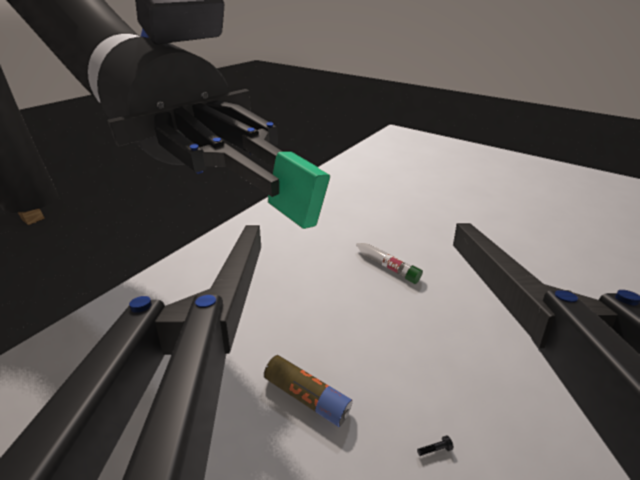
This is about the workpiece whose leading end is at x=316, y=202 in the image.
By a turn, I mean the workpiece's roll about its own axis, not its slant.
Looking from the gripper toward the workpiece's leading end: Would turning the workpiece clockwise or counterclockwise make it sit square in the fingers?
clockwise

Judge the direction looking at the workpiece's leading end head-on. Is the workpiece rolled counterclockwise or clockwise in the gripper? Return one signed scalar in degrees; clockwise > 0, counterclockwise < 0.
16.6

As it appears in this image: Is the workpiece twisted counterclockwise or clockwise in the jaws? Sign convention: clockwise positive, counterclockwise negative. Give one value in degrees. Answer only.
16.6
